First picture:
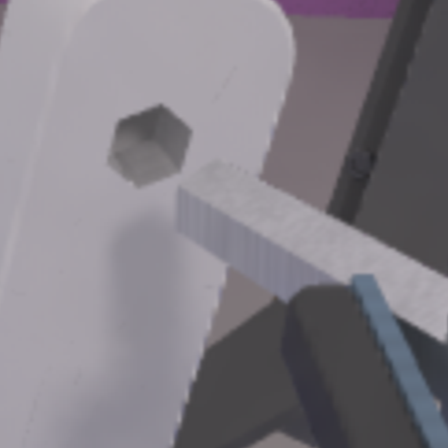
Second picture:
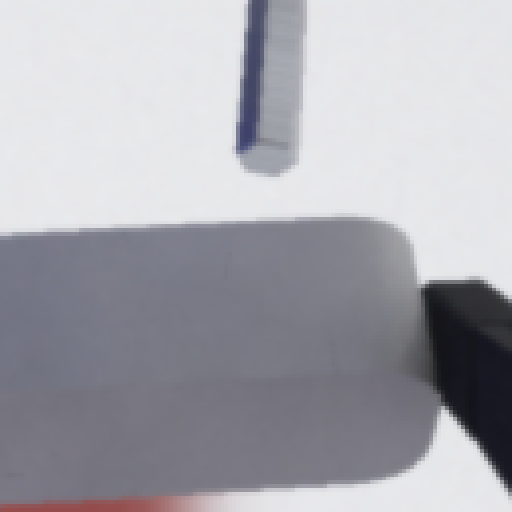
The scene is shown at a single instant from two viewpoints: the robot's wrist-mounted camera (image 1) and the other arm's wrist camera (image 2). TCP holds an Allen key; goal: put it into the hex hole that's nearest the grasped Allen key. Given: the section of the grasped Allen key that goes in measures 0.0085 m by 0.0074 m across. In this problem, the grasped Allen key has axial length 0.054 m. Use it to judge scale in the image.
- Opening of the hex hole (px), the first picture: [149, 146]
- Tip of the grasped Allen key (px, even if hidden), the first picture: [212, 202]
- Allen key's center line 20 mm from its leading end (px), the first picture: [310, 259]
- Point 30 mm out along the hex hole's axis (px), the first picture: [243, 267]
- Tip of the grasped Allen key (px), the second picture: [266, 160]
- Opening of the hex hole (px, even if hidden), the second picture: [268, 281]
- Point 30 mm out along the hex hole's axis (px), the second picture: [245, 99]
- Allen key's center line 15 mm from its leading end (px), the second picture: [273, 72]
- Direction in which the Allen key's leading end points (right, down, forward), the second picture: [-0.14, 0.85, -0.50]
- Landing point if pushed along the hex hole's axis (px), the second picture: [282, 280]
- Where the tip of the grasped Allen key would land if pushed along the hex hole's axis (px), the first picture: [155, 131]
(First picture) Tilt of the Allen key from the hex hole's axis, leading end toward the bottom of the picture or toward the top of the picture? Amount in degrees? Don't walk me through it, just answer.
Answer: 8 degrees down
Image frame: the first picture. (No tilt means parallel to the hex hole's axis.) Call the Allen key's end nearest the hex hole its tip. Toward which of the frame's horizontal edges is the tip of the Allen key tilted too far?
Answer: Toward the bottom edge
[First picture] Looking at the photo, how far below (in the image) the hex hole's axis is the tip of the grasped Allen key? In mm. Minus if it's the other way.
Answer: -1.7
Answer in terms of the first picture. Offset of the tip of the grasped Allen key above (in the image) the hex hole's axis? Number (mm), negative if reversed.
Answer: +1.7
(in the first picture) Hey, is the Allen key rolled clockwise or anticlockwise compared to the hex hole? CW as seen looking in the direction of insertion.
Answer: Anticlockwise
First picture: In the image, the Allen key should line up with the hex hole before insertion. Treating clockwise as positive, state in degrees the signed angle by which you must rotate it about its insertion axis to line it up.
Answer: +12°
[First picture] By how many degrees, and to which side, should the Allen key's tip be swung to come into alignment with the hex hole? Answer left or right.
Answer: 4 degrees, right
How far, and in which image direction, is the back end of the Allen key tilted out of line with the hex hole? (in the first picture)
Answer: 4° to the right
